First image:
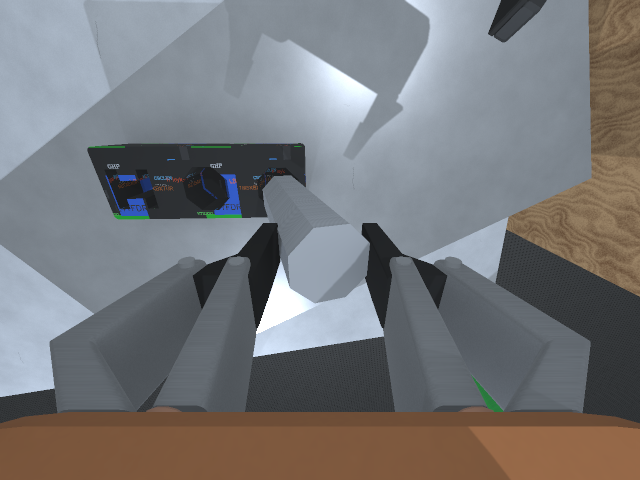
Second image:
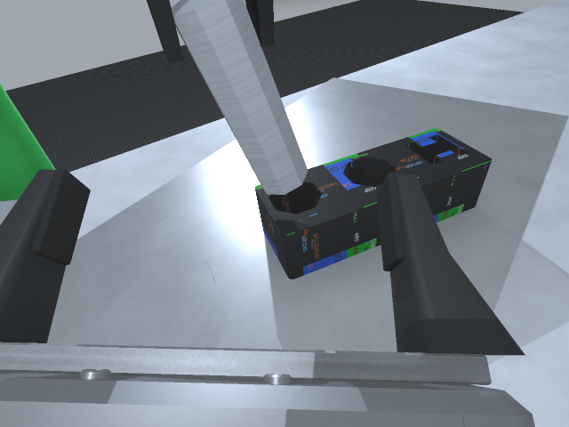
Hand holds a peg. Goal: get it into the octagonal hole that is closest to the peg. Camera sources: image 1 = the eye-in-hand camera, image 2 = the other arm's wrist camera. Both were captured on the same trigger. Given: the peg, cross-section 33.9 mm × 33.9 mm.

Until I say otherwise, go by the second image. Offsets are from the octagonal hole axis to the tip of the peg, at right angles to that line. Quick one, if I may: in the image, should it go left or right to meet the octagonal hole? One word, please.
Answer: right

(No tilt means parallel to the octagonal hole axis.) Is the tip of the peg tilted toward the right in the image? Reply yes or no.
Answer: yes

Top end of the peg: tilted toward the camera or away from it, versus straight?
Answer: Toward
